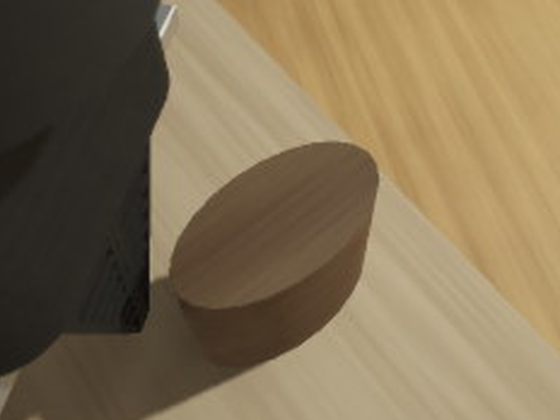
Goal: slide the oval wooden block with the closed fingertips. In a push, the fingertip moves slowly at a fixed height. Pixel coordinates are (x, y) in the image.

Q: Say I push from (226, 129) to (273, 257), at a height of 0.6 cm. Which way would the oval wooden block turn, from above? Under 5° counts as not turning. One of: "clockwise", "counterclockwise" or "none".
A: none
